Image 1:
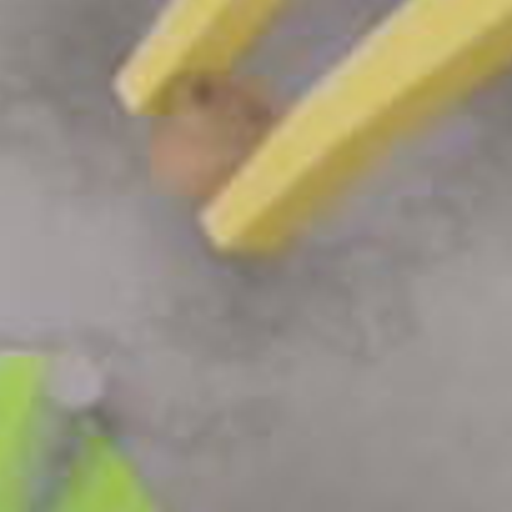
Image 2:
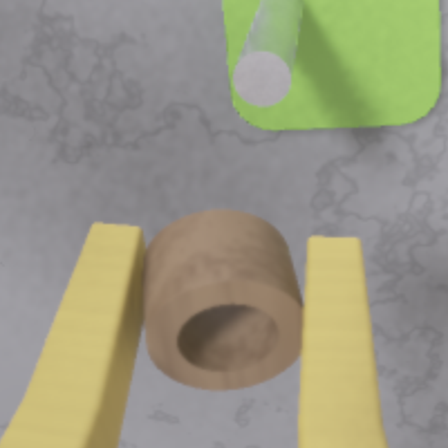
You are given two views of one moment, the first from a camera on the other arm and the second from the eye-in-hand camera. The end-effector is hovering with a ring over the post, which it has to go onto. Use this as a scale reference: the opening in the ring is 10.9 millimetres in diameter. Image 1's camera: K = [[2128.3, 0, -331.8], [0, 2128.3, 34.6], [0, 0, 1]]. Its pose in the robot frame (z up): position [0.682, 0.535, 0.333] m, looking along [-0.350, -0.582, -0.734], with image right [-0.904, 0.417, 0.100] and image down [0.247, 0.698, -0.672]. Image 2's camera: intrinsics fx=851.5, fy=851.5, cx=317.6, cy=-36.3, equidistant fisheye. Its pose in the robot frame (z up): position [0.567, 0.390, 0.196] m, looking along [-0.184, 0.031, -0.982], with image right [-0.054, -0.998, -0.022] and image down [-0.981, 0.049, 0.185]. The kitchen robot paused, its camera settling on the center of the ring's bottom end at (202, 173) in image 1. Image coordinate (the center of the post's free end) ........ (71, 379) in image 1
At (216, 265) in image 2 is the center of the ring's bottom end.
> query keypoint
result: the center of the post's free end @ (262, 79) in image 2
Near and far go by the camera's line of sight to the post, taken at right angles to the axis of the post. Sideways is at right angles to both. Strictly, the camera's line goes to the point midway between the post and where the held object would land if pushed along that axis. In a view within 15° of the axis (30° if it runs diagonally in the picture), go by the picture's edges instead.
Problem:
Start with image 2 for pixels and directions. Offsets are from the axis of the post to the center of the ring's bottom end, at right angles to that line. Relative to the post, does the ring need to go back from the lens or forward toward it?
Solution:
Forward toward the lens, 6 mm.
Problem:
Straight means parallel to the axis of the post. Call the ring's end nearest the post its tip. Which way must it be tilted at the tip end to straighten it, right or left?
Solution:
right
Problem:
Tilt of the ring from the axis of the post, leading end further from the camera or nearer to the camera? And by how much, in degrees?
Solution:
8° nearer
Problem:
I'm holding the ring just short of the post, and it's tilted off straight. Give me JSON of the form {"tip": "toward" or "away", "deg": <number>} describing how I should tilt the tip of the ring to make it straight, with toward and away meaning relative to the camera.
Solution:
{"tip": "away", "deg": 8}
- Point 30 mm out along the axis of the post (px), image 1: (120, 266)
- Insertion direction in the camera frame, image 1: [-0.10, 0.67, 0.73]
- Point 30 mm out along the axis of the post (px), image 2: (243, 148)
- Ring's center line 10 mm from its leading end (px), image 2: (226, 325)
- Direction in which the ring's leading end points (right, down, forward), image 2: [-0.20, -0.37, 0.91]
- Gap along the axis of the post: 51 mm
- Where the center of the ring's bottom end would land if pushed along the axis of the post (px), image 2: (255, 113)
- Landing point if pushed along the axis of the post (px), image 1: (110, 375)
